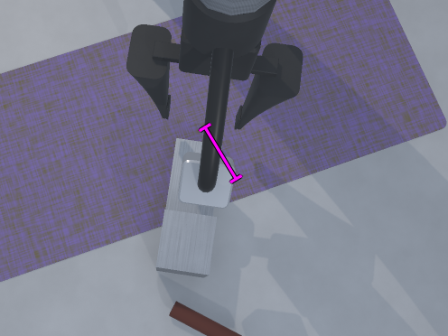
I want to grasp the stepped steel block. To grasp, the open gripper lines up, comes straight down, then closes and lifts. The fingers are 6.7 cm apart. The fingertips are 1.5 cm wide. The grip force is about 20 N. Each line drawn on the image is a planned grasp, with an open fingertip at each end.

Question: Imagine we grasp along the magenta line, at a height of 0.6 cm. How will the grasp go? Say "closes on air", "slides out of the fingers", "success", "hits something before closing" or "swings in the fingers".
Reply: slides out of the fingers
